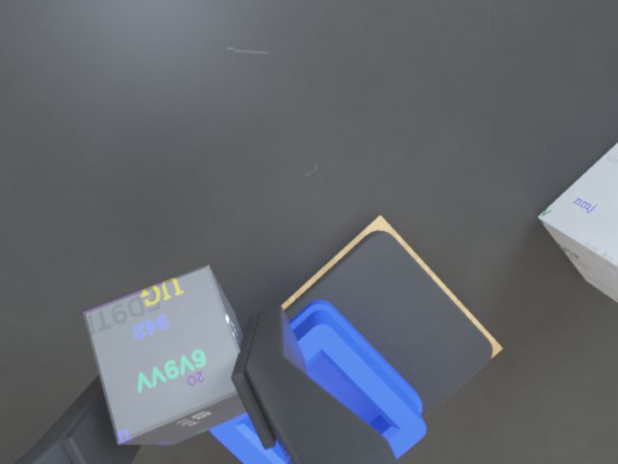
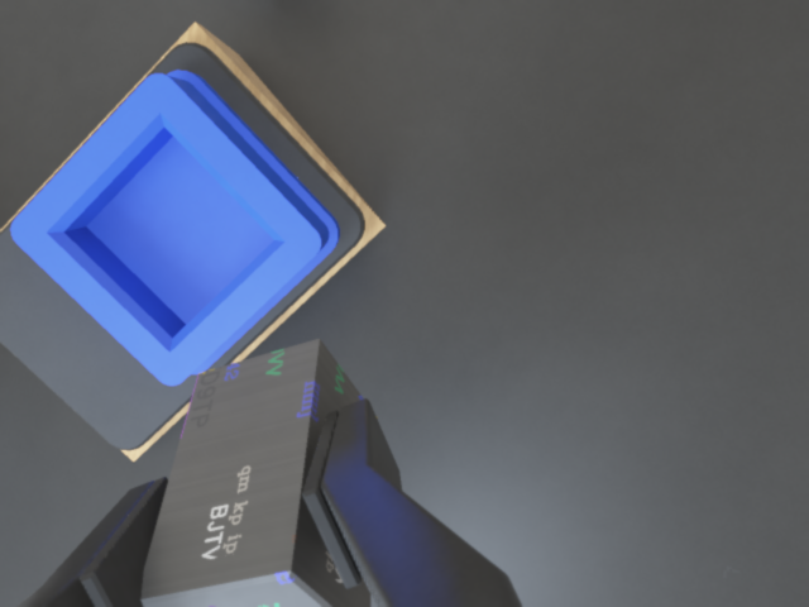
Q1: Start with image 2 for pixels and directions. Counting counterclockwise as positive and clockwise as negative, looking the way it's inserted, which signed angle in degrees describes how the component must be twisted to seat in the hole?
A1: 21.0°
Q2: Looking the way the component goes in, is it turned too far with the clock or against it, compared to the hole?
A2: With it
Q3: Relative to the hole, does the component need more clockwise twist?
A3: No.
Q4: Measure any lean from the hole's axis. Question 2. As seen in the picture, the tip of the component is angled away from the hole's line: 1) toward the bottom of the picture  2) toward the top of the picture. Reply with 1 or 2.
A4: 2
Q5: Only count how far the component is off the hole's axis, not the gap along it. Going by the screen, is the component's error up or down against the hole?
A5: The error is down on the screen.
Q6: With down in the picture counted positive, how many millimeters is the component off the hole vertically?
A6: 27.9 mm
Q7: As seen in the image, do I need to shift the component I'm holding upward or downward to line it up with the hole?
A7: upward
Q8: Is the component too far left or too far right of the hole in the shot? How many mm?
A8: Right, 30.9 mm
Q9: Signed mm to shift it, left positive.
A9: 30.9 mm
